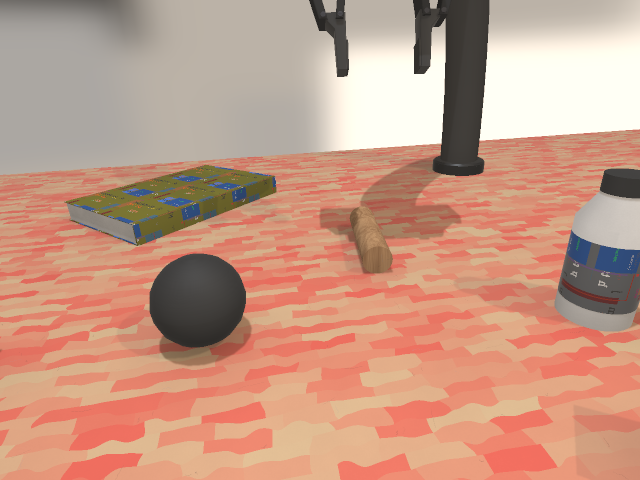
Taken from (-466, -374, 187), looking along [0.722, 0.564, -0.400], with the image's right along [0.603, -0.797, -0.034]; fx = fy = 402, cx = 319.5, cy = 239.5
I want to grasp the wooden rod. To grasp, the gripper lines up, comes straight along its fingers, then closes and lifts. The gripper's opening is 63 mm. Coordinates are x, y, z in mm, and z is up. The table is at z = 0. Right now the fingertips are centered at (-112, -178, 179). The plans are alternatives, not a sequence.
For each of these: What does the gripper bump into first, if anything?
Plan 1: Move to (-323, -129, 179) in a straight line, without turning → Nothing
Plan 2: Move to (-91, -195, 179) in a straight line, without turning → Nothing
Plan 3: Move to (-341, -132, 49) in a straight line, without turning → The ball
